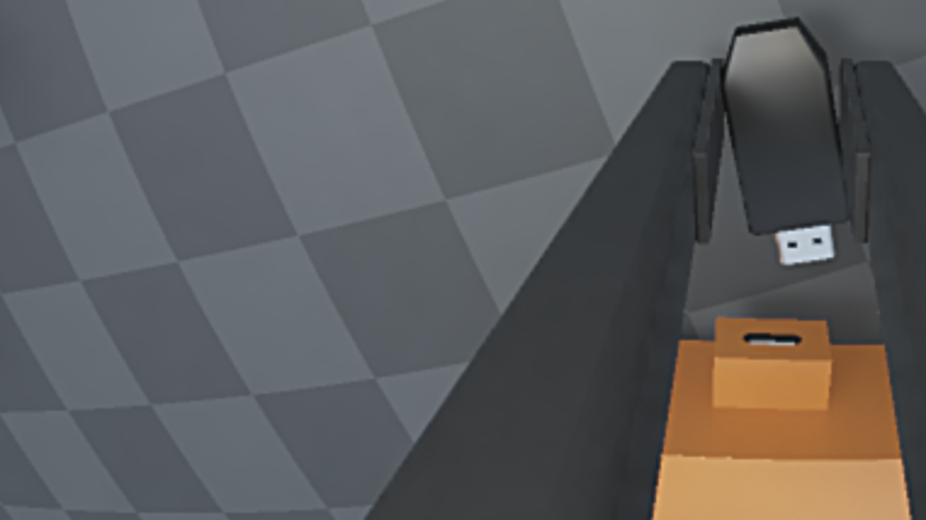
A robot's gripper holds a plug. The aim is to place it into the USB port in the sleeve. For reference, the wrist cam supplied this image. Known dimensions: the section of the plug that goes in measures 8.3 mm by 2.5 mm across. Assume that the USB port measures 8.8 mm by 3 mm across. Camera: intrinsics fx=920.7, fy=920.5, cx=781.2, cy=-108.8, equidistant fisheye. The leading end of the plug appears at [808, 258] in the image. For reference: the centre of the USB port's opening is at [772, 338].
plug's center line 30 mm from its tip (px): [774, 67]
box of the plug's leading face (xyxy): [780, 251, 836, 265]
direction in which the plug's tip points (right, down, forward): [0.16, 0.98, 0.12]
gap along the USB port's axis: 12.9 mm
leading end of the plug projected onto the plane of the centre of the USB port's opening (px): [802, 330]

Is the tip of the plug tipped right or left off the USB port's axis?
right

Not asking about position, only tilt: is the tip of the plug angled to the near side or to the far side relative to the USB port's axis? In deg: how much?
far side, 1.0°

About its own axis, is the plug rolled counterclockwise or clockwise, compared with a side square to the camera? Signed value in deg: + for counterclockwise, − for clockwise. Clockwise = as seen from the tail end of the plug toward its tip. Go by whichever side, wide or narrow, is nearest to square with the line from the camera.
-3.6

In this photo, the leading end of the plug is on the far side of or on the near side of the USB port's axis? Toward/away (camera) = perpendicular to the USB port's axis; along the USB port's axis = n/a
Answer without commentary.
far side

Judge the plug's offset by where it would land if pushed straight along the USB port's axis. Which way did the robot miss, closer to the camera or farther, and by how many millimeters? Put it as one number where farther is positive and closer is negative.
+3.0 mm
